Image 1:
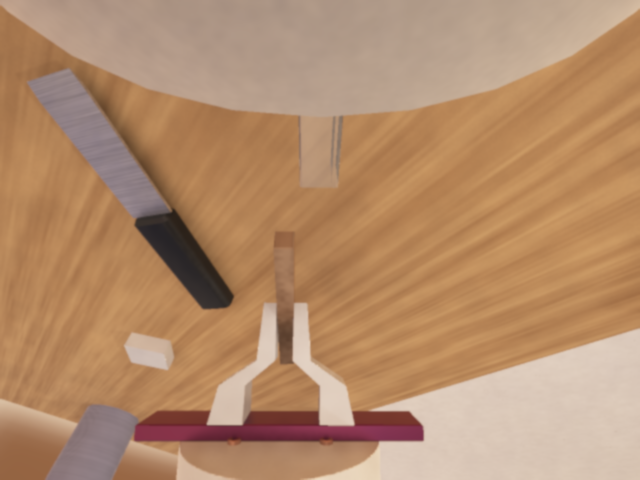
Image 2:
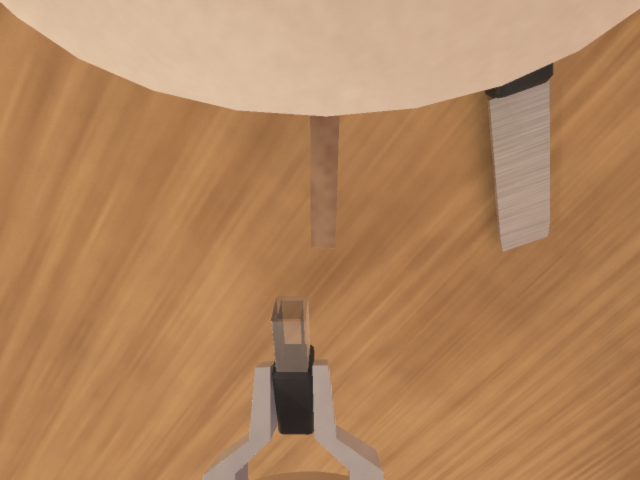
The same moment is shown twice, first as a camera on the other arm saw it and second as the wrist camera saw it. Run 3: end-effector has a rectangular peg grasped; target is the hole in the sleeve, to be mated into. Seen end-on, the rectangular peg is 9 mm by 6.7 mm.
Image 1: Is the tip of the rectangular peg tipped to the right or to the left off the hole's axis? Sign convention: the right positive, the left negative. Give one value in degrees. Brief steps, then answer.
Tip at (284, 239)
50 mm back along its center line: (286, 324)
If it were straight, that would be at (289, 324)
The difference has a component of 2.7 px to the left
At about 2.3 px/mm, that's 2.7 / 2.3 = 1.2 mm
Its back end leans asin(1.2 / 50) = 1° that way, so its tip points to the right
=> 1

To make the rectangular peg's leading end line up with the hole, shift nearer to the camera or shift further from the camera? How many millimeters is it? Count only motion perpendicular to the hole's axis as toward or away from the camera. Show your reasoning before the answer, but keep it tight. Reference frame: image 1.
Image 1: tip at (284, 239), hole at (318, 175)
Image 2: tip at (323, 241), hole at (290, 308)
Let g be the gap along the axis, d the offset away from image 1's camera, and s the offset to the right in image 1
s ≈ -11.0 mm
In image 1 it looks 21.5 mm out along the axis: 0.86 g - 0.51 d - 0.03 s = 21.5
In image 2 it looks 17.8 mm out along the axis: 0.79 g + 0.6 d + 0.11 s = 17.8
Solving: g = 24.4 mm, d = -0.4 mm
=> 0.4 mm further
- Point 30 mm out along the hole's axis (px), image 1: (316, 249)
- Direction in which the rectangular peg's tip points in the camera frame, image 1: [0.06, -0.74, -0.67]
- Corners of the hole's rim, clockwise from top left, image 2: (281, 299), (302, 299), (300, 317), (276, 317)
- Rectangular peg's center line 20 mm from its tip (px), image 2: (324, 172)
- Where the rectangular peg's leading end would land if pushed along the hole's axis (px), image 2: (324, 309)
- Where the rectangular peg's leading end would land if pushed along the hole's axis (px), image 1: (280, 176)

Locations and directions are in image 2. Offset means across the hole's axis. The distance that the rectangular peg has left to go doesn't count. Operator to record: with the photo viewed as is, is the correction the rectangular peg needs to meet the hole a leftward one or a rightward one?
Leftward

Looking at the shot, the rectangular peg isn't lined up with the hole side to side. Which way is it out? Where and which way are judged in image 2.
Right

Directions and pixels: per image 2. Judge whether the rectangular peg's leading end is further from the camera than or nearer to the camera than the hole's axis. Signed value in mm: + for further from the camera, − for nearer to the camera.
-1.8

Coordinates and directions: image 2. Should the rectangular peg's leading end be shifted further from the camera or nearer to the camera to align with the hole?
Further
